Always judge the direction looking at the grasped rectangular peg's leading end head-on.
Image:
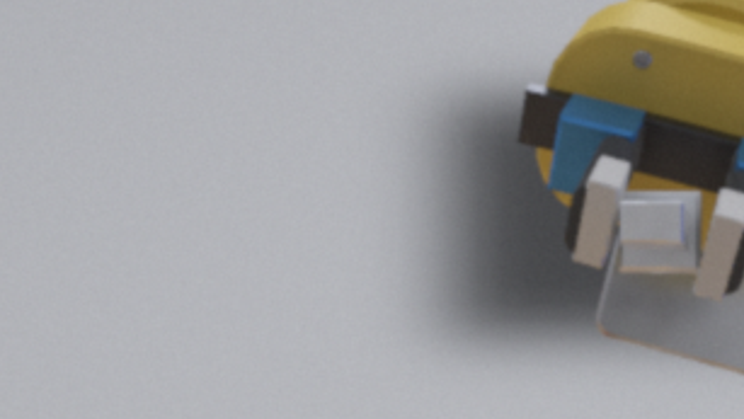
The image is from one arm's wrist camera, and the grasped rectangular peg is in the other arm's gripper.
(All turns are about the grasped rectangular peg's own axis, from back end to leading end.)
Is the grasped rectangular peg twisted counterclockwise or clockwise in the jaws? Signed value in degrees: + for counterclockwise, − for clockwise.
15
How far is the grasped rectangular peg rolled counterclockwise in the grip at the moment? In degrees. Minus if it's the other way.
15
